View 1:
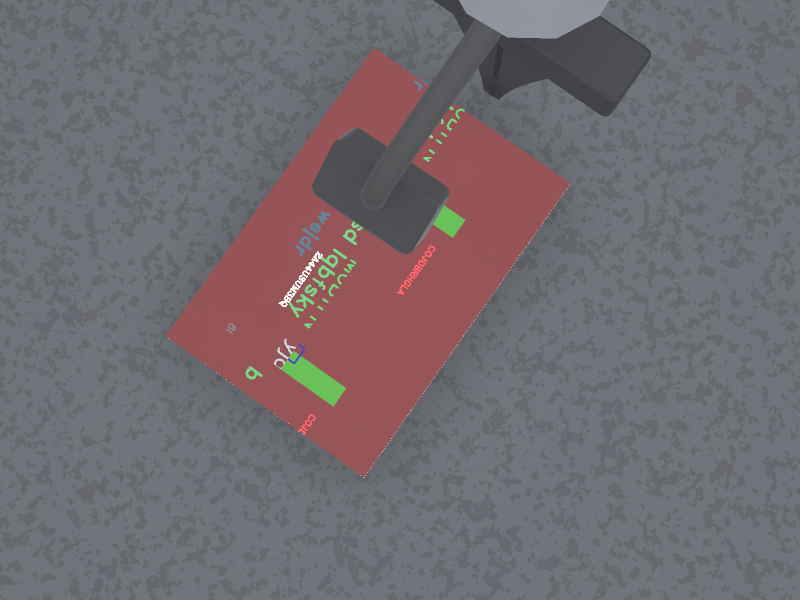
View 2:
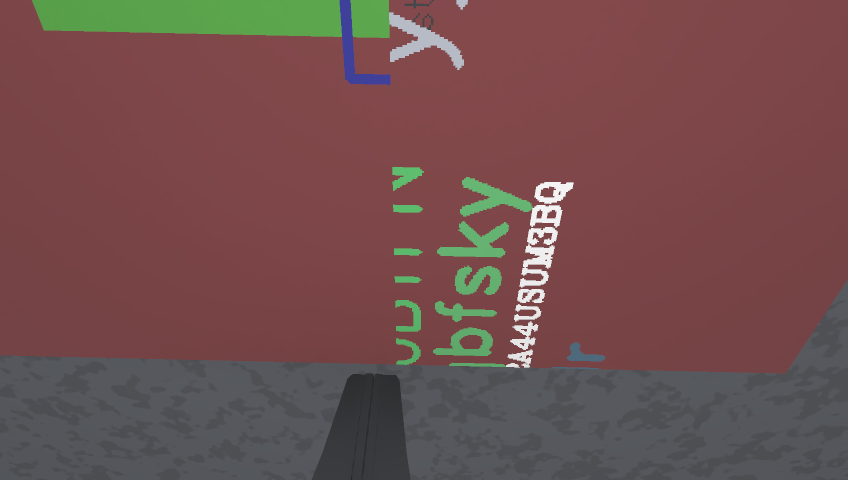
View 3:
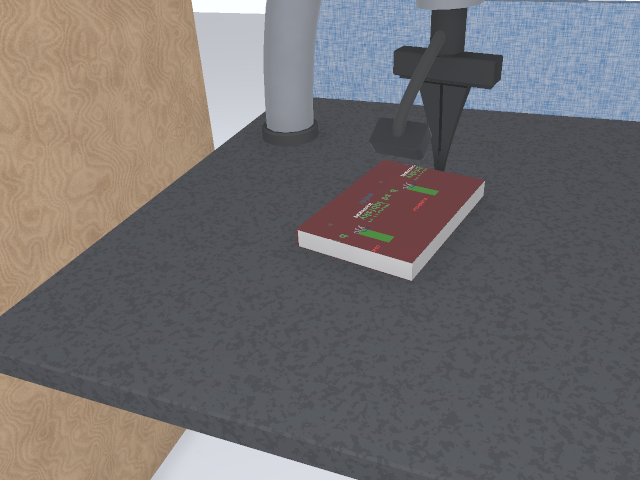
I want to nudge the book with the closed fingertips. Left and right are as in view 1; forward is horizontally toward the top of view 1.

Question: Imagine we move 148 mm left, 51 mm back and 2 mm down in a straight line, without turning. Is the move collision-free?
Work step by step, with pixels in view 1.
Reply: Path of the gripper's tip: [494, 91] to [247, 175]
Height above the table: 8 mm to 6 mm
After 25 mm, a finger hits the book at [453, 103].
Answer: No.
